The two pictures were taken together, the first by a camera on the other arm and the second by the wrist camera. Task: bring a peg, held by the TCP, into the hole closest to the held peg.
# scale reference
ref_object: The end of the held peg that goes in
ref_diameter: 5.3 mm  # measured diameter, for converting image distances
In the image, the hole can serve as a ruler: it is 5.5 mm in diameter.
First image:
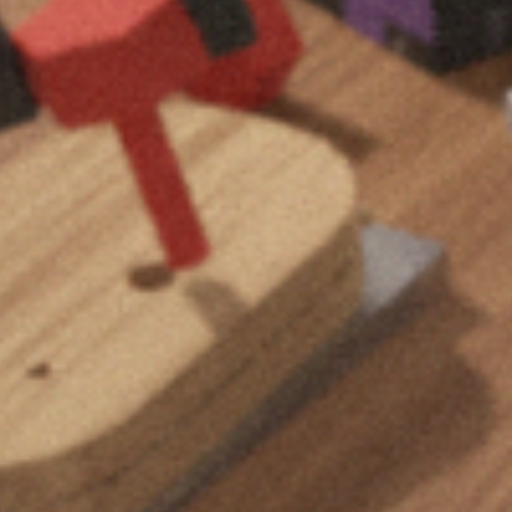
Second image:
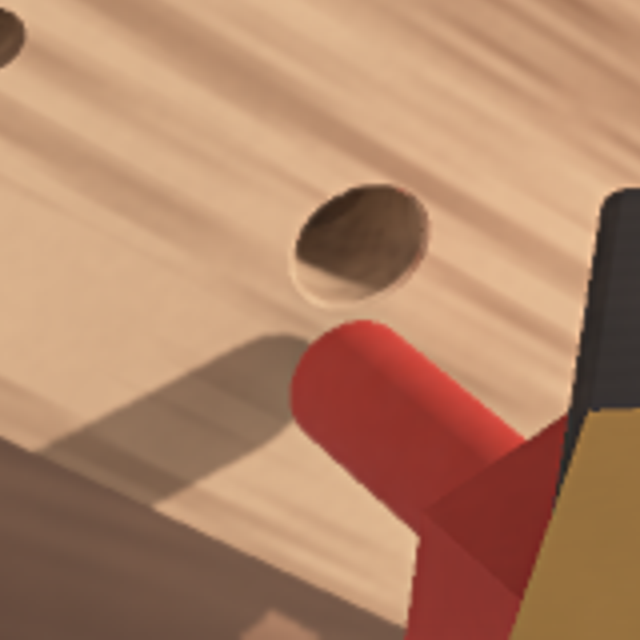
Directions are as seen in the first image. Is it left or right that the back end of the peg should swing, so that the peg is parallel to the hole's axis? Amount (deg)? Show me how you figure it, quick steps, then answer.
Tip at (190, 257)
30 mm back along its center line: (98, 20)
If it were straight, that would be at (151, 20)
The difference has a component of 52.8 px left
At about 9.59 px/mm, that's 52.8 / 9.59 = 5.5 mm
Its back end leans asin(5.5 / 30) = 11° that way, so its tip points right
So: Right, 11°
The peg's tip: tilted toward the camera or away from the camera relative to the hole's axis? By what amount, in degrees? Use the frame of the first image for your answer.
Toward, 6°
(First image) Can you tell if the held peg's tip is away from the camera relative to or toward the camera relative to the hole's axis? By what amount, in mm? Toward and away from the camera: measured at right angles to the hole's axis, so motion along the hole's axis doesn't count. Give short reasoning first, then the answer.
The first image: tip at (190, 257), hole at (152, 276)
The second image: tip at (349, 382), hole at (360, 247)
Let g be the gap along the axis, d the offset away from the first image's camera, and s the offset to the right in the first image
s ≈ 4.5 mm
In the first image it looks 1.3 mm out along the axis: 0.83 g + 0.56 d - 0.01 s = 1.3
In the second image it looks -3.2 mm across the axis (right is positive): 0.91 d - 0.42 s = -3.2
Solving: g = 2.6 mm, d = -1.4 mm
So: Toward, 1.4 mm
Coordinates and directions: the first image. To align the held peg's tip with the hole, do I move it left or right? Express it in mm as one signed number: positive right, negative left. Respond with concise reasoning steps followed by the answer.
Tip at (190, 257), hole at (152, 276)
Gap along the axis ≈ 2.5 mm
Pushed straight in, it lands at (193, 276)
Its miss has a component of 40.7 px right
Scale that way ≈ 9.04 px/mm
Offset = 40.7 / 9.04 = 4.5 mm
So: -4.5
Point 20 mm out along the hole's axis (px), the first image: (125, 123)
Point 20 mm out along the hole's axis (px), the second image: (546, 540)
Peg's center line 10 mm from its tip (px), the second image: (462, 479)
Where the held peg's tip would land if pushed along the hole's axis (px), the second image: (328, 347)
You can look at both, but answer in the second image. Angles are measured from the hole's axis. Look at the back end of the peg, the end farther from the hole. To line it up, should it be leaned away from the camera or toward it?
Away
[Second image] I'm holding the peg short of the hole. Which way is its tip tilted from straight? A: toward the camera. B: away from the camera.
B
